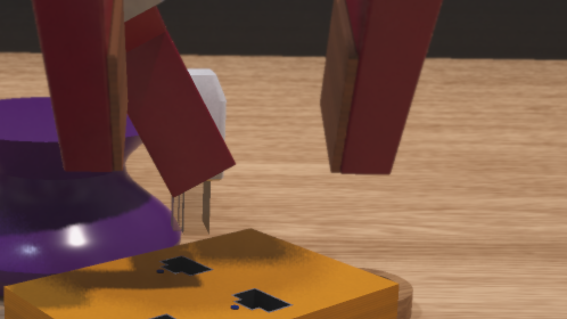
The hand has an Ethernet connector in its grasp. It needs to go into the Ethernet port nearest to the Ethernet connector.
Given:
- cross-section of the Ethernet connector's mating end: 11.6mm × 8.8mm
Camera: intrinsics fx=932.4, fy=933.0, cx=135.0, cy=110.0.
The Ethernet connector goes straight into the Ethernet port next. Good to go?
Not yet. Turn the Ethernet connector 32° counterclockwise, as seen from its top. Move the Ethernet connector 2 mm left and 1 mm away from the camera. Then push it straight in.

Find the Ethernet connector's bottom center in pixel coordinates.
[193, 228]

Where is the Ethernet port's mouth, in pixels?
[186, 265]

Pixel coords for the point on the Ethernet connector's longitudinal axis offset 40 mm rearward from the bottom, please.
[197, 76]

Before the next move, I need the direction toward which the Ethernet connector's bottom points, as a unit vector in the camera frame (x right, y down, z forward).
[-0.01, 0.98, 0.19]

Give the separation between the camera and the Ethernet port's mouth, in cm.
24.9 cm

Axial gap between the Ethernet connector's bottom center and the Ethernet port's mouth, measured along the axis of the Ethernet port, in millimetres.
10 mm

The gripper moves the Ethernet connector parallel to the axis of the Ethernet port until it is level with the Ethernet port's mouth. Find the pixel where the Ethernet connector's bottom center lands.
[192, 266]
